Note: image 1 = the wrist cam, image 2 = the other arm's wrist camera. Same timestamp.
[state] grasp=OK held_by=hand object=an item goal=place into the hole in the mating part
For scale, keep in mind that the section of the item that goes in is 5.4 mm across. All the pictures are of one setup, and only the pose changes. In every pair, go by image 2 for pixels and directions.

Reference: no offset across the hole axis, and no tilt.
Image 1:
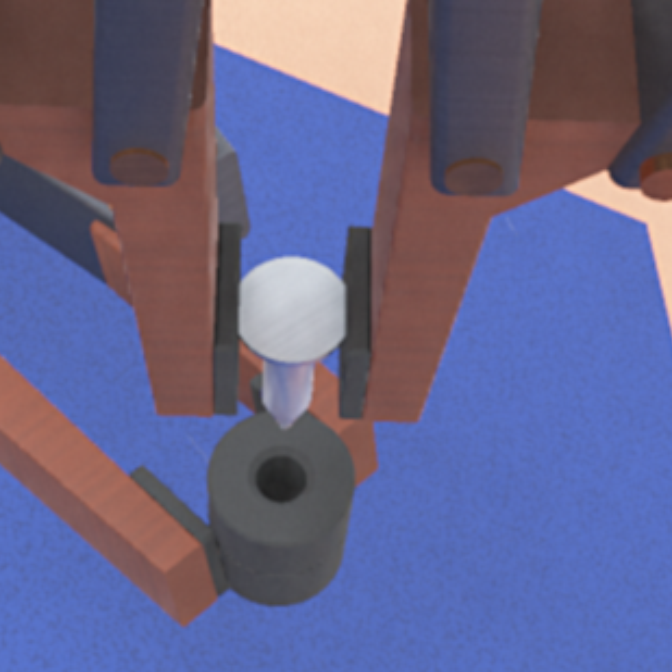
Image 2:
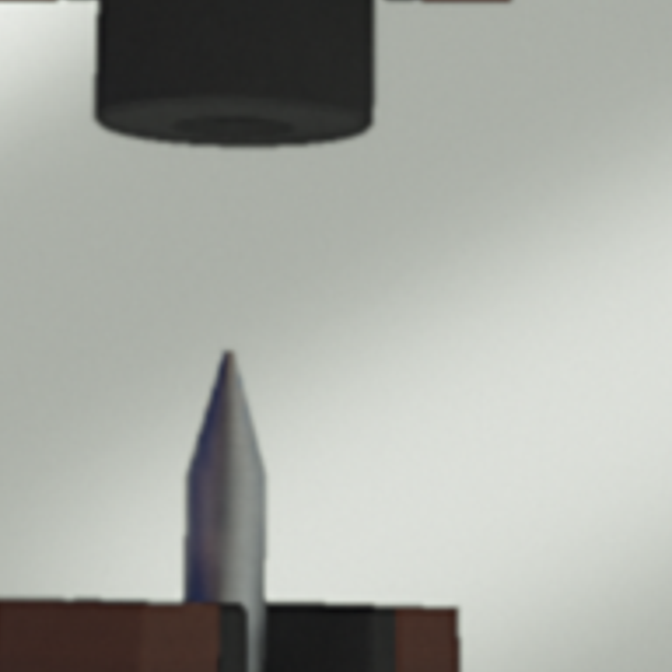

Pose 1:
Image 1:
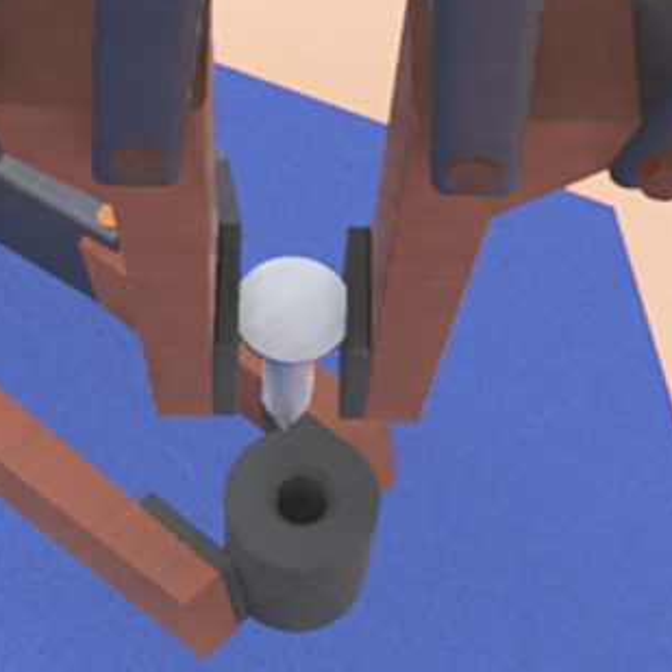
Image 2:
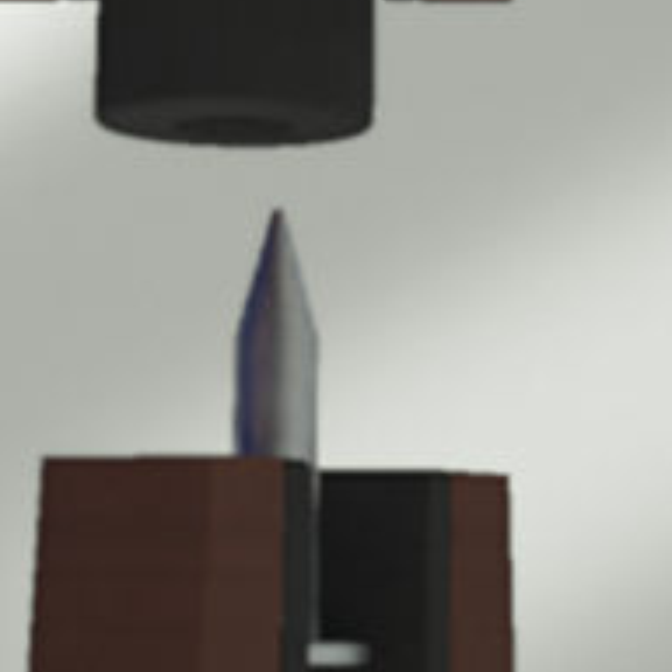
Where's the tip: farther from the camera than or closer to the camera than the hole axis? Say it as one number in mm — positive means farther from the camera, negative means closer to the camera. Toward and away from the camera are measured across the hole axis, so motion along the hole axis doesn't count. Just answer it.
-6.0
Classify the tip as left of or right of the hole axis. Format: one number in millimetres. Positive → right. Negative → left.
3.0
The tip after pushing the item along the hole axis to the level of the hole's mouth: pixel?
(280, 112)
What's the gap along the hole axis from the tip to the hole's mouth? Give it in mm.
6.2 mm

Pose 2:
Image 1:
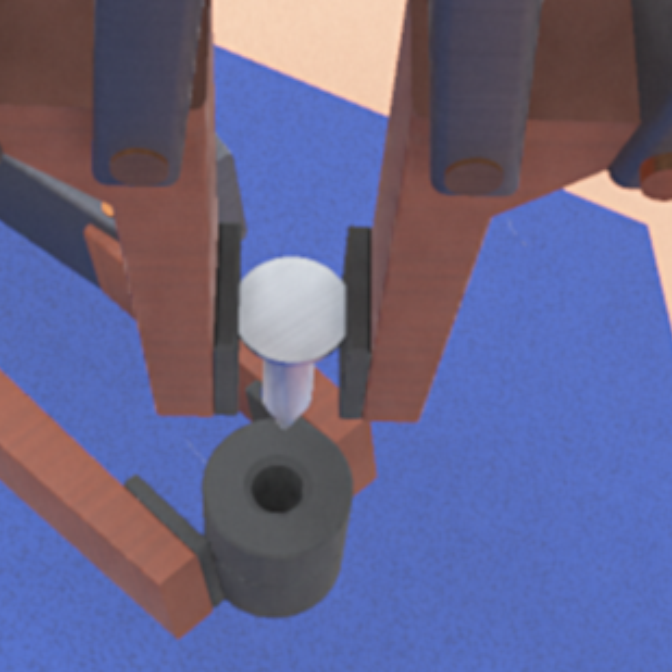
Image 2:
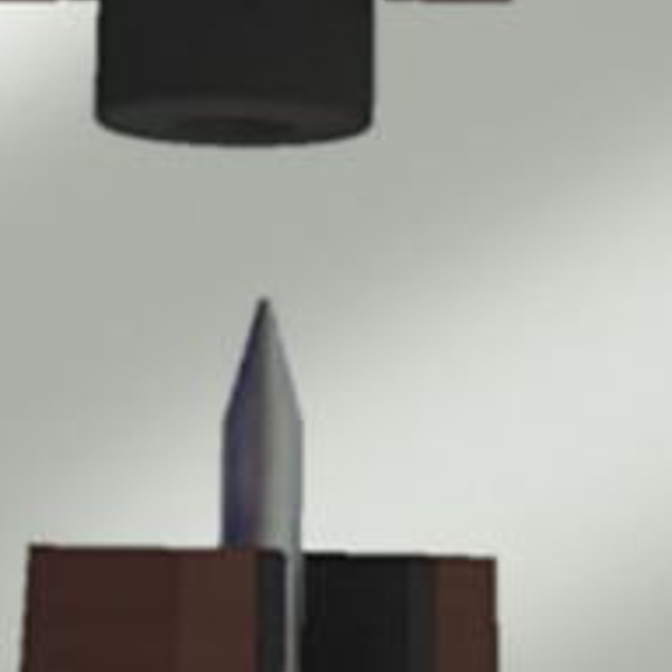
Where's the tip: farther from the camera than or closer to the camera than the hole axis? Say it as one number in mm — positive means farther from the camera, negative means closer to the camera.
-1.7
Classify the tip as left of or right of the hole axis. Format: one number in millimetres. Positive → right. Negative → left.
2.3
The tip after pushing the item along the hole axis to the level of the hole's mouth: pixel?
(268, 123)
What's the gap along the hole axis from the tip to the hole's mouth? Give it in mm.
11.4 mm
